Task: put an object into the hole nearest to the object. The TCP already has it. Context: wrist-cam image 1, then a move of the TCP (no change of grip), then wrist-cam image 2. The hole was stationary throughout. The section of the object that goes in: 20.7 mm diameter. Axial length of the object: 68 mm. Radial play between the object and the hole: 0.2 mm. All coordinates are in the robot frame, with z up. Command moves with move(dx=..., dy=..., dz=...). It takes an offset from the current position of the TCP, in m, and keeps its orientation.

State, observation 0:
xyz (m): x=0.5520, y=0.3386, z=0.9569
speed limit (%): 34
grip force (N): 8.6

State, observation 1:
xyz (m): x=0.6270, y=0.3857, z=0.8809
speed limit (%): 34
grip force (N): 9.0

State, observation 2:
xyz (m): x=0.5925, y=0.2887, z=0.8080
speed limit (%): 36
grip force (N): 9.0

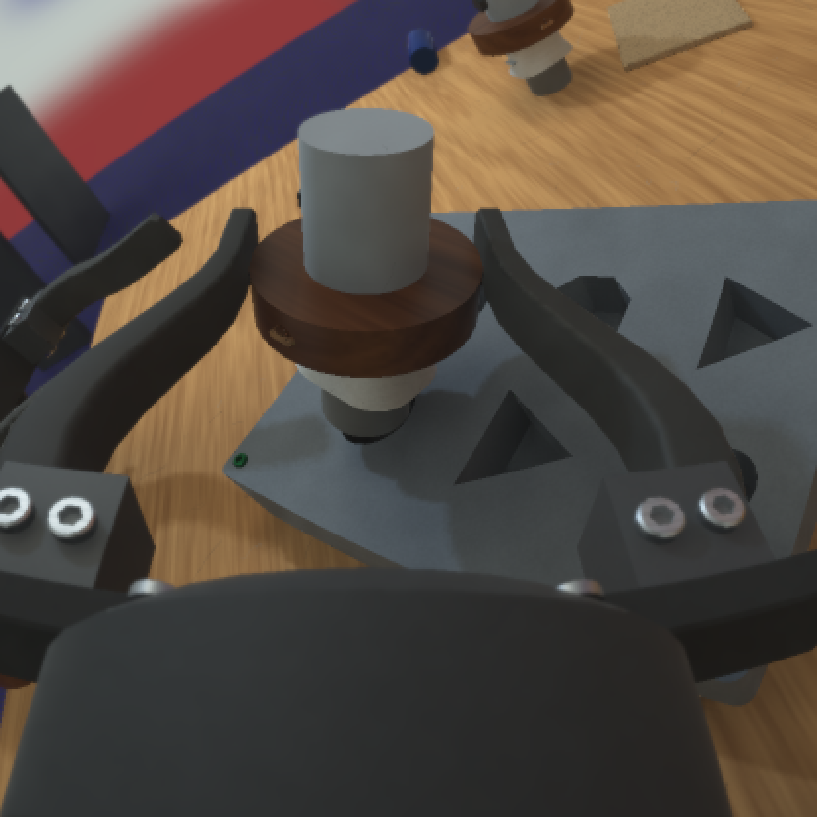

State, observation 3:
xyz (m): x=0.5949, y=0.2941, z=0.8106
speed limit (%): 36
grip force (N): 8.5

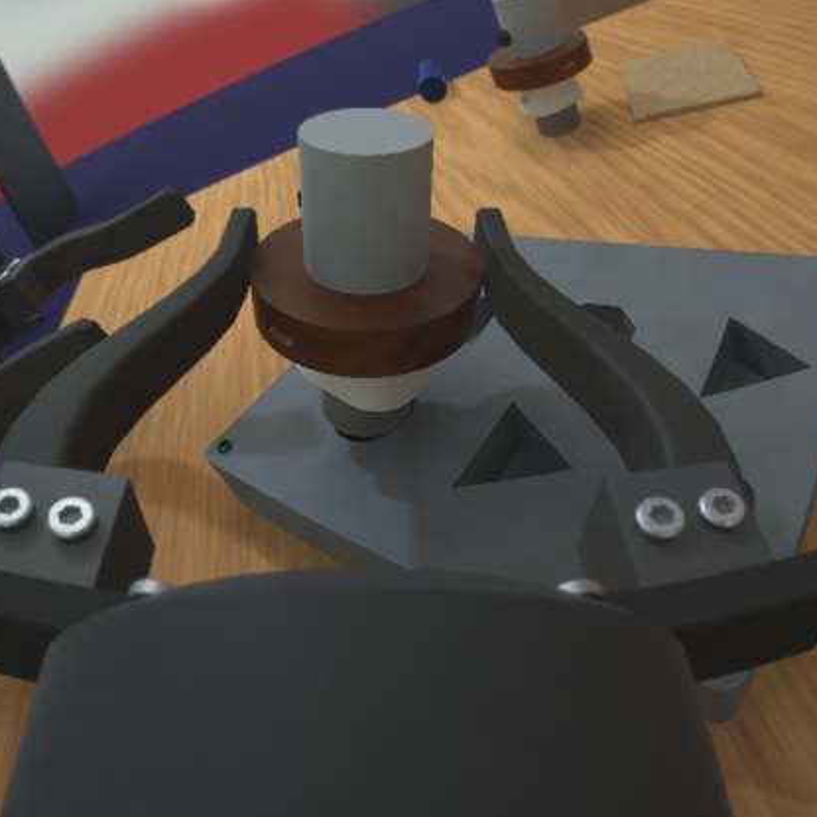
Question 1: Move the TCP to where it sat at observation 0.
move(dx=-0.0429, dy=0.0445, dz=0.1463)
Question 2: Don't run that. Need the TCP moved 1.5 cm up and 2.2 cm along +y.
move(dx=0.0000, dy=0.0220, dz=0.0150)
